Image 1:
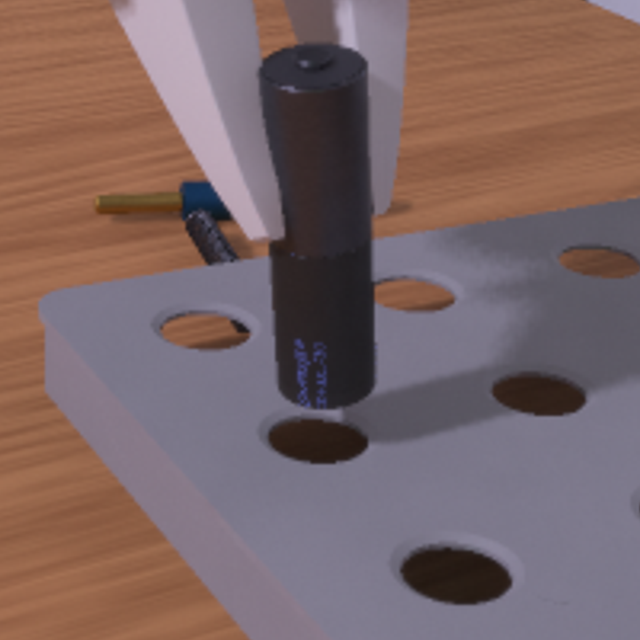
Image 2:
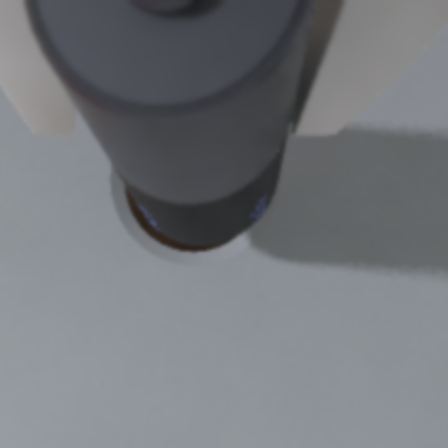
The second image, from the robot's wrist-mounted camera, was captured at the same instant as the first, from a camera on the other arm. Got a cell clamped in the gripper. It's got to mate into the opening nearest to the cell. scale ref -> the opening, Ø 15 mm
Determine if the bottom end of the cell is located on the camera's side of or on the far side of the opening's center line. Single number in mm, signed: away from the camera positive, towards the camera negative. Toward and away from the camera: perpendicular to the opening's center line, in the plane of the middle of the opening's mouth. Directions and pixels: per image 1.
-1
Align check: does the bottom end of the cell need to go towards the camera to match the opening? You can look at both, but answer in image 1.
no
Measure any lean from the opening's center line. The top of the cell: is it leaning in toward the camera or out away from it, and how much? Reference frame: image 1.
In toward the camera, 7 degrees
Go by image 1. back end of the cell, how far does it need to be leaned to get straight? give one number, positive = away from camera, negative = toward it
+7°
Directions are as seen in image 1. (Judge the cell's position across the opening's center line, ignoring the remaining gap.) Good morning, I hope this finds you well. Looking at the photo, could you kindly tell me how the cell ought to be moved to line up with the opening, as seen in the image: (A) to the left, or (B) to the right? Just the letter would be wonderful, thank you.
A
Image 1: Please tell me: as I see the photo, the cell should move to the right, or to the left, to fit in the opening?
To the left
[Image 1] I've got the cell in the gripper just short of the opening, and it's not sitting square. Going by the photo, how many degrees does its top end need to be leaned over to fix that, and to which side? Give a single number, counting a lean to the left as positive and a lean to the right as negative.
-5°
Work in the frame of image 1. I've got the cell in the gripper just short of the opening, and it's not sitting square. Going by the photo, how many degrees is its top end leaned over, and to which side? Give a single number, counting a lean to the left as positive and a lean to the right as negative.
5°
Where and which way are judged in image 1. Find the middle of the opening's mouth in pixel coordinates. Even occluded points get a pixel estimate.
(318, 433)
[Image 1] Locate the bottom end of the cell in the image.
(326, 383)
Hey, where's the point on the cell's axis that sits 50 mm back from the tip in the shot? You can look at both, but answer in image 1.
(312, 64)
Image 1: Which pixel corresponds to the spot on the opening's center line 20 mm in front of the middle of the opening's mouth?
(327, 311)
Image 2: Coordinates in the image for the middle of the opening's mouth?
(195, 178)
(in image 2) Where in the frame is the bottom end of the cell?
(204, 170)
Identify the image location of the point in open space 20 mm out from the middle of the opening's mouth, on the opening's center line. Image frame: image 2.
(221, 125)
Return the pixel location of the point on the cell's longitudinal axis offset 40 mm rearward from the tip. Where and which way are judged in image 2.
(180, 32)
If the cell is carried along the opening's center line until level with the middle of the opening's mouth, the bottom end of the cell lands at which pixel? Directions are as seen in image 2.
(194, 189)
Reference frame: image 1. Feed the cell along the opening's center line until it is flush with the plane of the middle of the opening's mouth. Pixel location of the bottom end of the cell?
(322, 437)
